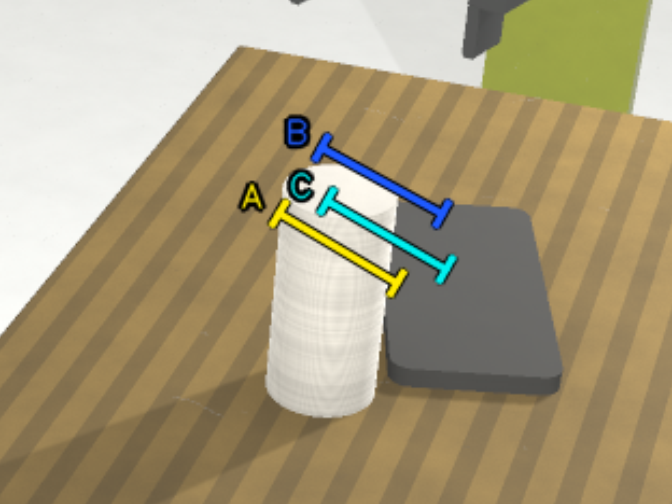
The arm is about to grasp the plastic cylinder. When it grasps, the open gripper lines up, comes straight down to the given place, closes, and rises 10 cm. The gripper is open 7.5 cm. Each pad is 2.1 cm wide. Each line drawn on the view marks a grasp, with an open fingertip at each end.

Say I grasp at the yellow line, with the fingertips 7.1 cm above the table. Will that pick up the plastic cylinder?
Yes.
